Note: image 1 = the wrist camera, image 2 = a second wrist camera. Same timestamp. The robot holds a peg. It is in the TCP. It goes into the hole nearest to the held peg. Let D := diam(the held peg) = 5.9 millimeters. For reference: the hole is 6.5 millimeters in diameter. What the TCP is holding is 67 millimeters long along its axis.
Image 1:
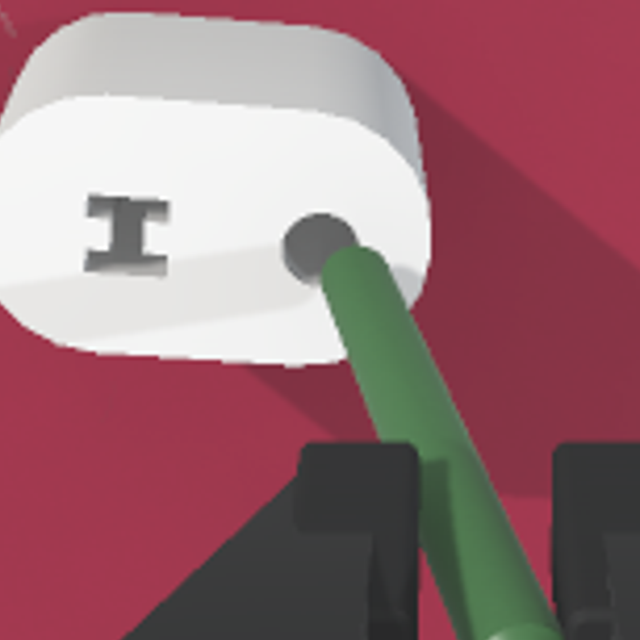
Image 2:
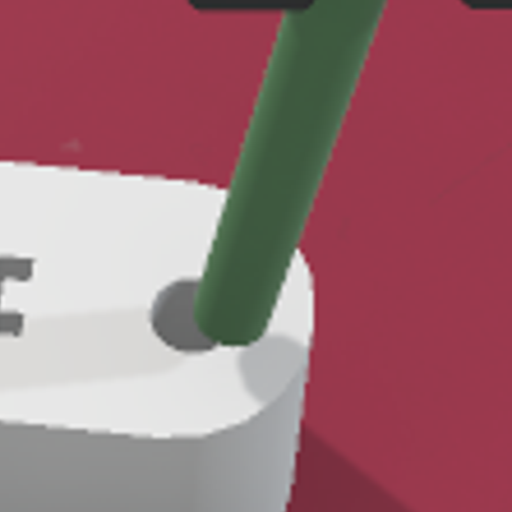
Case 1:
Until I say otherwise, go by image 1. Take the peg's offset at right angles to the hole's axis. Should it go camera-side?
Yes.
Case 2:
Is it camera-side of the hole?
No.
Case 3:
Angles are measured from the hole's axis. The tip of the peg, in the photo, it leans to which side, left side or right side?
left
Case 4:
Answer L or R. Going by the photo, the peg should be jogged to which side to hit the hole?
L
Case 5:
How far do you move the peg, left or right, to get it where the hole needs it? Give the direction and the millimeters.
3 mm left
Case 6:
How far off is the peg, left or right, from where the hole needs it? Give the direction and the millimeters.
3 mm right
